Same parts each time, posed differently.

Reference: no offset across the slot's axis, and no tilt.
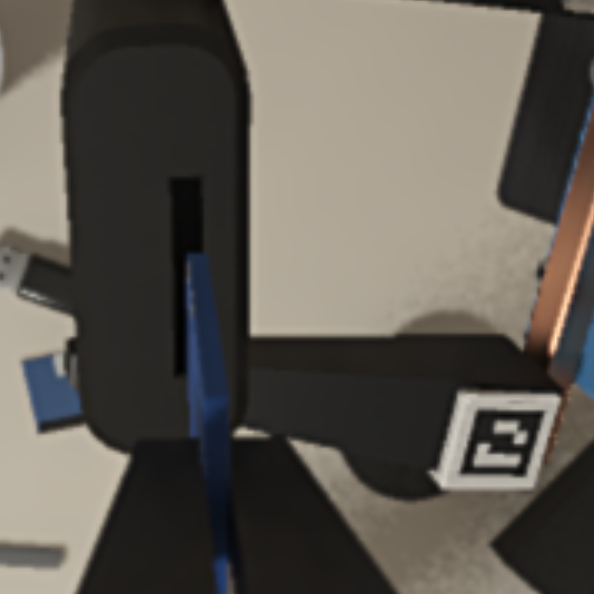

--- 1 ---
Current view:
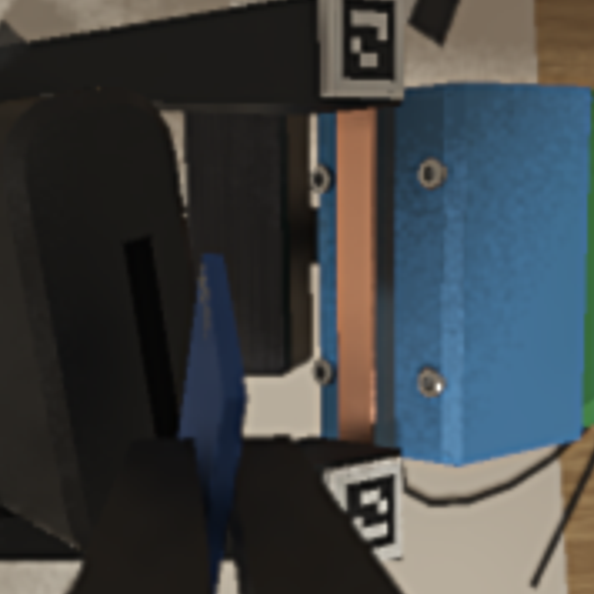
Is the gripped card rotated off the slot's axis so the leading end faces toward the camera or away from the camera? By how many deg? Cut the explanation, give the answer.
away, 21 degrees

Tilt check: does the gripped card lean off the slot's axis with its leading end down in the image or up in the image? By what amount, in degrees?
up, 25 degrees

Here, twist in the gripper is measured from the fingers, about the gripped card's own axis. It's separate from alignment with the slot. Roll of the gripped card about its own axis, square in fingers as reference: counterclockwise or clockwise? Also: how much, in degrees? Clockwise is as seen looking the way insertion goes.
clockwise, 8 degrees
